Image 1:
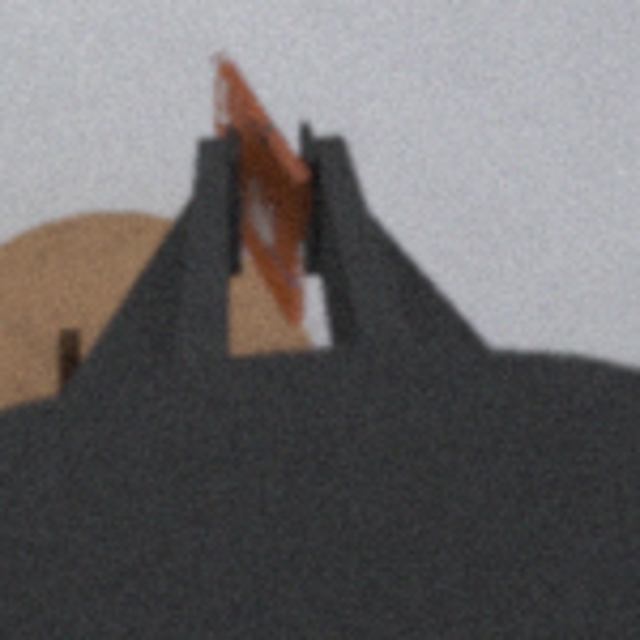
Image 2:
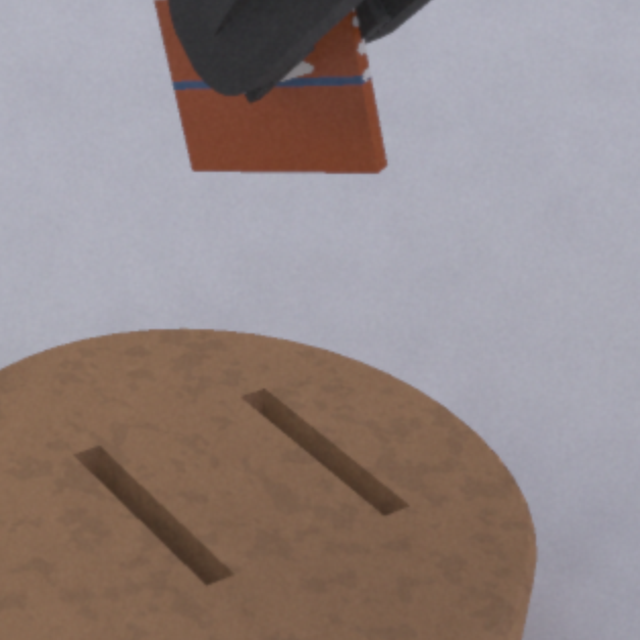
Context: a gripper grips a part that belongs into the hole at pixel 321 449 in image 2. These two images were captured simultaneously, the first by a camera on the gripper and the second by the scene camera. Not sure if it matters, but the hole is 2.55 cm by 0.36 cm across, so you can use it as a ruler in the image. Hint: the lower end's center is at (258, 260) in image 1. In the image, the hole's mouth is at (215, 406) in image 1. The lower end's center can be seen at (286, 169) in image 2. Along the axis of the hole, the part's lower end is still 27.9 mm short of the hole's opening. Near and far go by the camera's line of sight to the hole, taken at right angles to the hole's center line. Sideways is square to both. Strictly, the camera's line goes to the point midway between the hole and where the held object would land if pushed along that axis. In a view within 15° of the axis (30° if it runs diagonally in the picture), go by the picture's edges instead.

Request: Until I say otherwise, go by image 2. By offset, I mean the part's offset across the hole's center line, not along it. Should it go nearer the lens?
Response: Yes

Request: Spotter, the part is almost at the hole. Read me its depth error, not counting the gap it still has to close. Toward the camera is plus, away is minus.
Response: -13.0 mm

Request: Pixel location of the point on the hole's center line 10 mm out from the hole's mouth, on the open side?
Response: (330, 375)

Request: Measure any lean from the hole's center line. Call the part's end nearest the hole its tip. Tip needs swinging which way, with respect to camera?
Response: Away from the camera.

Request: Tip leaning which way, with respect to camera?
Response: Toward the camera.

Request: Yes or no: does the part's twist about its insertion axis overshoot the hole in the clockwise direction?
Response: No

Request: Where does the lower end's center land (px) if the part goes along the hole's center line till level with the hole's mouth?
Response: (265, 377)

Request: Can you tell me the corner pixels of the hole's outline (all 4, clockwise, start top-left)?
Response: (240, 396), (264, 388), (410, 506), (384, 516)

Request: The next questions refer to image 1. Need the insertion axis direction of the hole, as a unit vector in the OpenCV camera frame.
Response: [-0.12, 0.46, 0.88]

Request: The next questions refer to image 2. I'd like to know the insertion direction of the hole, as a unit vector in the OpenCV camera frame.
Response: [0.02, 0.86, 0.52]

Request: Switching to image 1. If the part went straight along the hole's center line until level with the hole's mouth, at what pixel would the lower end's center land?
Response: (232, 317)

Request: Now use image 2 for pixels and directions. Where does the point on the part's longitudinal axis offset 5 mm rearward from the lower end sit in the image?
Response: (277, 127)

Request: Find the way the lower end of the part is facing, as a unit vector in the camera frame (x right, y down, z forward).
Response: [0.26, 0.90, 0.34]

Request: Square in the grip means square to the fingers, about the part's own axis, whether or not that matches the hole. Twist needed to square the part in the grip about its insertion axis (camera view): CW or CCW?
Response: CW

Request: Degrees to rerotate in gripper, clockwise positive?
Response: +25°

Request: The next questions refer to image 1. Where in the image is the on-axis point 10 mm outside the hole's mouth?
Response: (224, 391)

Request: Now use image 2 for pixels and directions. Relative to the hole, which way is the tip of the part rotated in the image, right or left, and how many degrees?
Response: Right, 16 degrees

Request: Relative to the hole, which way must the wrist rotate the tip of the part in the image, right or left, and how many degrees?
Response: Left, 16 degrees

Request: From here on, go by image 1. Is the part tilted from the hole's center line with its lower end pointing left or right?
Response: right

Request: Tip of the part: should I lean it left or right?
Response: Left.

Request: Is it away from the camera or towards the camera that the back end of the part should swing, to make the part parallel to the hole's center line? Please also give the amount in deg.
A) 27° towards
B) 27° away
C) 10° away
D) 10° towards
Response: D

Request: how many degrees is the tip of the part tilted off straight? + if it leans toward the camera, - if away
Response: +10°
